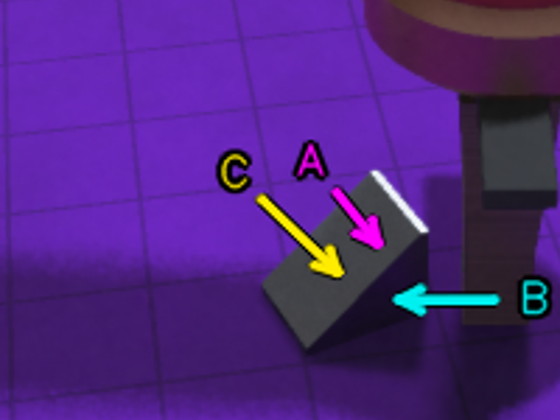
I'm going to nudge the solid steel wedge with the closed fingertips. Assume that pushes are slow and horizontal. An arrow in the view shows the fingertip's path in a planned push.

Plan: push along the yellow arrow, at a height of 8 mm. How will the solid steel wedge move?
It slides, and turns counterclockwise by about 30° (seen from above).
